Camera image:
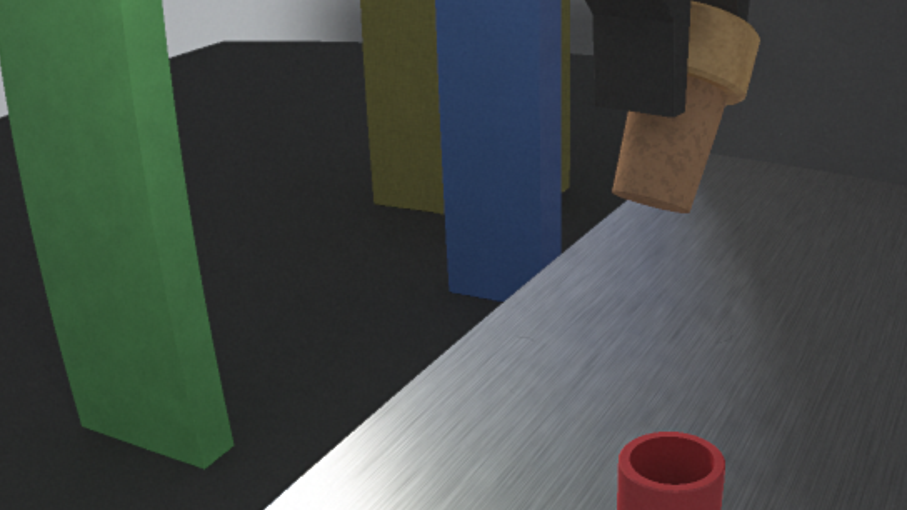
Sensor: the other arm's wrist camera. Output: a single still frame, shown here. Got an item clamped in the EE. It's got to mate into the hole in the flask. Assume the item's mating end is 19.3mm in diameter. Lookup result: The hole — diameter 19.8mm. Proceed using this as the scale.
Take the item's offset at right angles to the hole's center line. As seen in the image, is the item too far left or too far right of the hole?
Too far left
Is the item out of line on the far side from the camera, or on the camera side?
On the far side from the camera, 6 mm.
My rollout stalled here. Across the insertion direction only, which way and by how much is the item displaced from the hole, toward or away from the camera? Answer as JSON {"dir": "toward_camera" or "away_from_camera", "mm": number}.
{"dir": "away_from_camera", "mm": 6}
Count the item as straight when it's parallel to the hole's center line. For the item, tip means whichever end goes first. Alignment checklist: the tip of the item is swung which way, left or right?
left
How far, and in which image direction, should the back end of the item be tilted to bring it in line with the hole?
12° to the left
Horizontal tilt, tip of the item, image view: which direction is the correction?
Right
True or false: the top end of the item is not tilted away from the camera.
False
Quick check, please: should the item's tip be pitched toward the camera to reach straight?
No
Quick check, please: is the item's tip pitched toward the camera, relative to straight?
Yes
